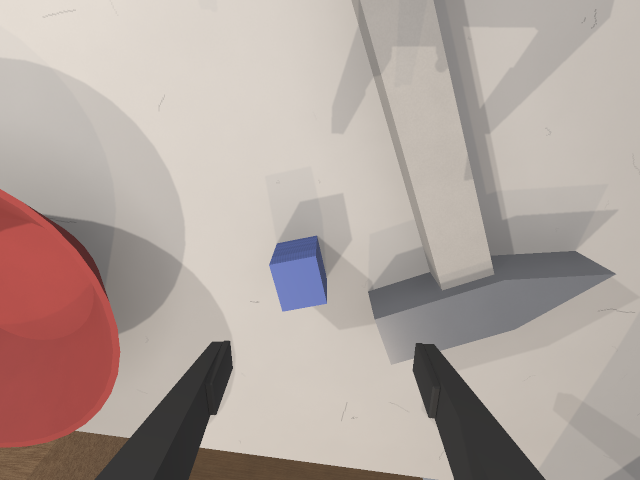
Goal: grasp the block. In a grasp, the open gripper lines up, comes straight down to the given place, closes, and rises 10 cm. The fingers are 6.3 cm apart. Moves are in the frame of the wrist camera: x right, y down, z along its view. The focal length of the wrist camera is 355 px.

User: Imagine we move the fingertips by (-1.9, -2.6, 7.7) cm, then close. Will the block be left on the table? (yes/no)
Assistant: no

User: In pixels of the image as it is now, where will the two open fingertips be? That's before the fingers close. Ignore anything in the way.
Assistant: (231, 263) and (343, 264)

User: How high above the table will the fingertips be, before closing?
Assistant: 0.8 cm
